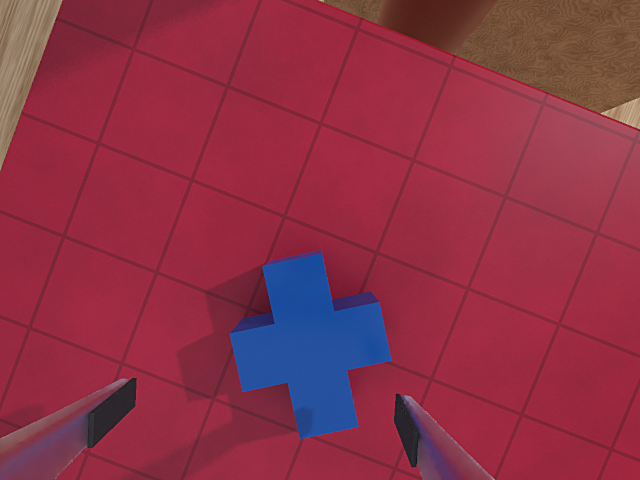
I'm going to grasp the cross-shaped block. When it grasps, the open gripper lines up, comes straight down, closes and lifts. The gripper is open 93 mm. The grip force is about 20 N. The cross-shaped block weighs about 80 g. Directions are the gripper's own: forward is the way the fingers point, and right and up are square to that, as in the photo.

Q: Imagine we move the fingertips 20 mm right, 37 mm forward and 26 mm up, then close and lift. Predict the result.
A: It's held firmly, and lifts cleanly.
